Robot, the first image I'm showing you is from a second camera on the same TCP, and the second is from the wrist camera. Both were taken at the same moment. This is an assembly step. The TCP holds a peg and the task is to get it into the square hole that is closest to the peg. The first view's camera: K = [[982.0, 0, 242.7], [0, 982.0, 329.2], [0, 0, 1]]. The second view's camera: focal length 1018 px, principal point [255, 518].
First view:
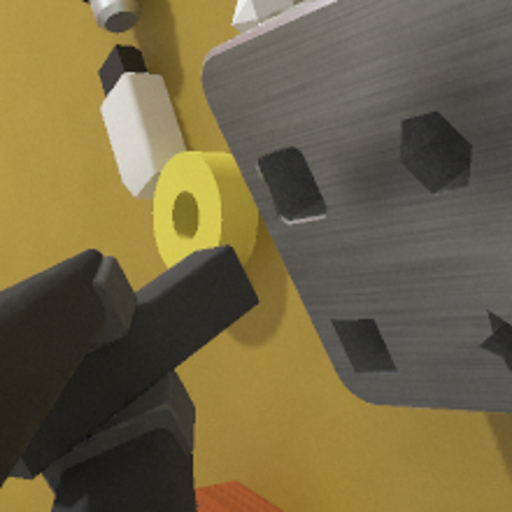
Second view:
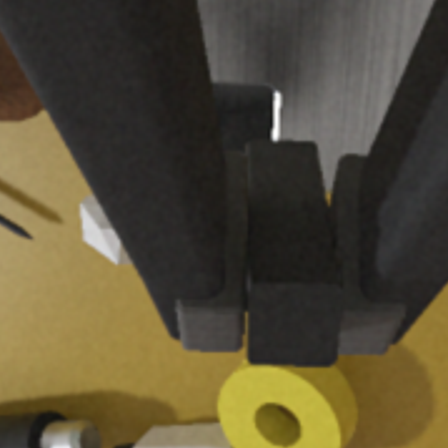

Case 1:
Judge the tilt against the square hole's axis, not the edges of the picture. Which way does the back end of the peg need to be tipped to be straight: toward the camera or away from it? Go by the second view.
The back end needs to be tipped away from the camera.
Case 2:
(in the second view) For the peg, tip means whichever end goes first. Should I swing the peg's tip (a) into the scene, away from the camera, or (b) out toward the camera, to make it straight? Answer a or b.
b
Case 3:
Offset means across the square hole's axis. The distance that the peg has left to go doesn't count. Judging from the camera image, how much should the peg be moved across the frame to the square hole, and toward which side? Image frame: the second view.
6.2 mm toward the left
